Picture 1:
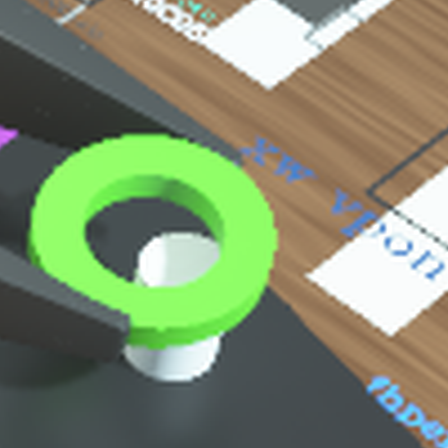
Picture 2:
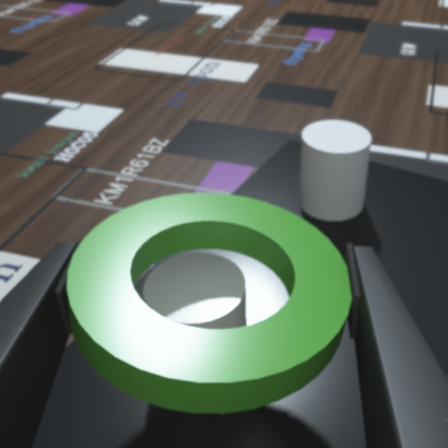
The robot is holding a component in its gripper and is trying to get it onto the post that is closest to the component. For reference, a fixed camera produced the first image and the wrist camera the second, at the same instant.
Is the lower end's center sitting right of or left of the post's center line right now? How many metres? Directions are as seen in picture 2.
Right, 0.0033 m
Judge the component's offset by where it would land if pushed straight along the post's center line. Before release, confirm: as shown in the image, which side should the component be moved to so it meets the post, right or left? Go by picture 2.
Left
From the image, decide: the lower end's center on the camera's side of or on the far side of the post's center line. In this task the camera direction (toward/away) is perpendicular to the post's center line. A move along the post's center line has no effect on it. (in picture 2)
Camera's side
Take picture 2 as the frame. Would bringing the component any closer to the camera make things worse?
Yes
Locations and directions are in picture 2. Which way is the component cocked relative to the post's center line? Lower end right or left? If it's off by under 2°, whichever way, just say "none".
Left
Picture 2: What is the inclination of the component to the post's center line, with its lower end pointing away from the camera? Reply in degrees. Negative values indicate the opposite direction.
-0.5
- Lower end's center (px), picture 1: [148, 252]
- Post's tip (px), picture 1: [188, 268]
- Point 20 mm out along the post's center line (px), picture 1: [204, 204]
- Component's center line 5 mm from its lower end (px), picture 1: [151, 238]
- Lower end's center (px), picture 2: [211, 298]
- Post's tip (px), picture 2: [195, 285]
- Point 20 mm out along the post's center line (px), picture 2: [188, 210]
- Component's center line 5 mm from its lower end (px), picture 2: [213, 279]
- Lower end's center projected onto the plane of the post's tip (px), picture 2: [212, 314]
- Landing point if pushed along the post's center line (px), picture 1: [145, 266]
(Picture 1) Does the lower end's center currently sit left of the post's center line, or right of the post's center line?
Left
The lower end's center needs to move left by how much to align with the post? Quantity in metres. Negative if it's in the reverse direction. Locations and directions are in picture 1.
-0.0095
